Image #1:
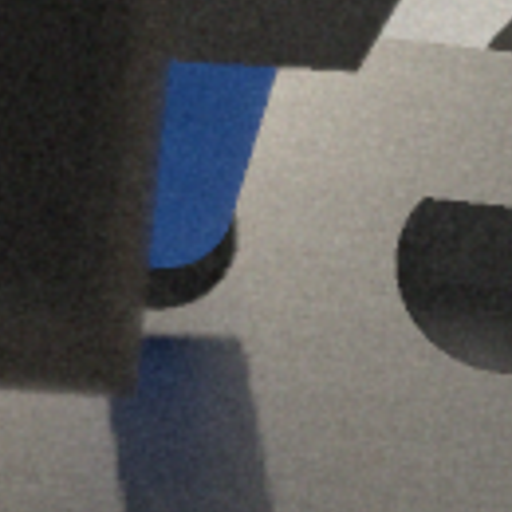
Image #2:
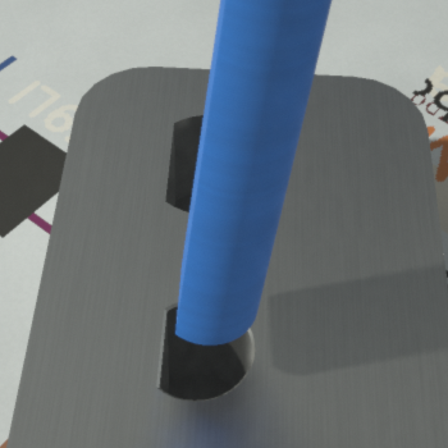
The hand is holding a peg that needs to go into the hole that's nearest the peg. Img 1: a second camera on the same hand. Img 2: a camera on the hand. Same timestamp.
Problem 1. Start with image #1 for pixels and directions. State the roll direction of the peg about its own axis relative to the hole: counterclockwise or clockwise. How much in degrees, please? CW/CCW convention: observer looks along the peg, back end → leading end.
0.0°
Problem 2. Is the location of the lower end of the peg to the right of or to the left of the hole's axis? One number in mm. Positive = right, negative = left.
0
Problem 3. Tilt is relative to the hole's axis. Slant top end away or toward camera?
away
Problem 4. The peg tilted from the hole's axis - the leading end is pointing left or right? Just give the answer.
left
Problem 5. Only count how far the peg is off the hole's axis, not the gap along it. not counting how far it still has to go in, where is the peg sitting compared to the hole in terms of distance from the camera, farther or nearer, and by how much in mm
nearer, 1 mm
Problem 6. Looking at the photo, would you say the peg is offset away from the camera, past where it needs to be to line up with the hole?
No
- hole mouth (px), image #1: (155, 231)
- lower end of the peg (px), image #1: (160, 195)
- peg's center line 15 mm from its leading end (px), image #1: (172, 133)
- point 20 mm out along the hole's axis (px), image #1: (159, 132)
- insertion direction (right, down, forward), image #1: [-0.12, 0.25, 0.96]
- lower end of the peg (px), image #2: (207, 301)
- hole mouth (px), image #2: (197, 348)
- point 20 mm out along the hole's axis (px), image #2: (198, 258)
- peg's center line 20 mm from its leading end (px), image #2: (227, 192)
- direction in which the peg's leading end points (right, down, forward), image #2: [-0.16, 0.73, 0.67]
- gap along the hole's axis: 10 mm
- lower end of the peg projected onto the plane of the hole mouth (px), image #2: (206, 345)
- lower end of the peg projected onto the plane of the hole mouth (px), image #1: (158, 244)
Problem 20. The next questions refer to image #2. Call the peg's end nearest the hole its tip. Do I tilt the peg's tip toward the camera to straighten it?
No.
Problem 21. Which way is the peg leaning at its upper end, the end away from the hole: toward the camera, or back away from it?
Back away from it
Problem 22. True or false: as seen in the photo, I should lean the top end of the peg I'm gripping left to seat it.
True
